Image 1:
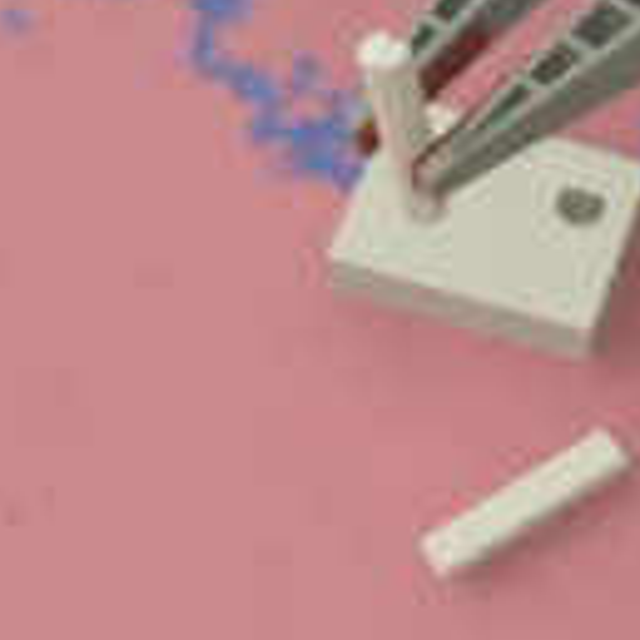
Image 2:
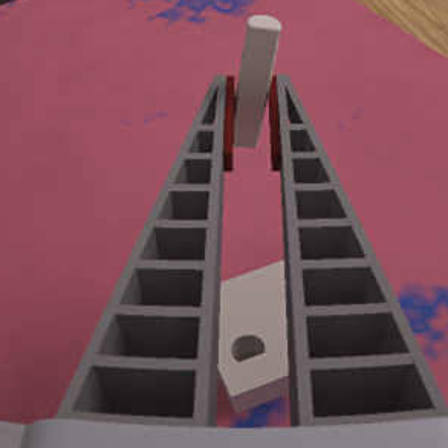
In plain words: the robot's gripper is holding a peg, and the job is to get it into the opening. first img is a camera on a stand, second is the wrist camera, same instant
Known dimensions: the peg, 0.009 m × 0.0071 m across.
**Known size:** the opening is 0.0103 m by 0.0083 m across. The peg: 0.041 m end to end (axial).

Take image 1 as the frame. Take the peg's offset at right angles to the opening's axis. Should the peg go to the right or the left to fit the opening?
It should go to the right.
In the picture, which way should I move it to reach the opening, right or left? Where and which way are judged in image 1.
right
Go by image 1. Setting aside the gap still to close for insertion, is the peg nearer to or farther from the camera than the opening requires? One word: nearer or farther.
nearer
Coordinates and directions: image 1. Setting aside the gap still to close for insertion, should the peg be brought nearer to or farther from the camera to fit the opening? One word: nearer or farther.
farther
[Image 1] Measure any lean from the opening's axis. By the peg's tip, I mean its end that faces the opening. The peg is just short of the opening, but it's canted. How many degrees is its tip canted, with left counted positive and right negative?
-9.2°
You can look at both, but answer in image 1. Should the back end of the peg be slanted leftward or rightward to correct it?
It should be slanted rightward.
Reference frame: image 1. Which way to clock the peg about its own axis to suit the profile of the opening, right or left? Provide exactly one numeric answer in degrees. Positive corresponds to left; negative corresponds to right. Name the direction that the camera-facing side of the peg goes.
-22.0
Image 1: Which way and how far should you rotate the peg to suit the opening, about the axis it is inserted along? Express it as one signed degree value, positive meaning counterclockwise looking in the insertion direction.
+22.0°
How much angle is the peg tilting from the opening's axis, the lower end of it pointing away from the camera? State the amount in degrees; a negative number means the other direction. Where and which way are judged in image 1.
-8.5
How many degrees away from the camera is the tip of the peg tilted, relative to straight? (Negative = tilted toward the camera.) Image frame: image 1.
-8.5°
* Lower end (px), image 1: [426, 209]
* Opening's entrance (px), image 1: [581, 204]
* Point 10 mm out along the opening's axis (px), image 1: [582, 175]
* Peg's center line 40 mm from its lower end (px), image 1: [385, 51]
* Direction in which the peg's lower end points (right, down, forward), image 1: [0.12, 0.68, 0.73]
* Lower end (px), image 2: [243, 142]
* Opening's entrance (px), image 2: [247, 349]
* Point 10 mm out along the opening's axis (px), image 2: [245, 331]
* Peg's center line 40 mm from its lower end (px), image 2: [264, 26]
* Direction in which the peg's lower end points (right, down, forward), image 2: [-0.13, 0.82, 0.55]
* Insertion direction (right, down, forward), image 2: [0.08, 0.83, 0.55]
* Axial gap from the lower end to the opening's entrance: 0.0452 m
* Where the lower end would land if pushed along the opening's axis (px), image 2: [253, 242]
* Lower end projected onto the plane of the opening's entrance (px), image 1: [429, 340]
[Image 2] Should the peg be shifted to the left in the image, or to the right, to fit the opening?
It should be shifted to the left.
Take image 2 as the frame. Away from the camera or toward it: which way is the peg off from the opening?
away
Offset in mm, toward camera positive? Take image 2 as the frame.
-42.4 mm
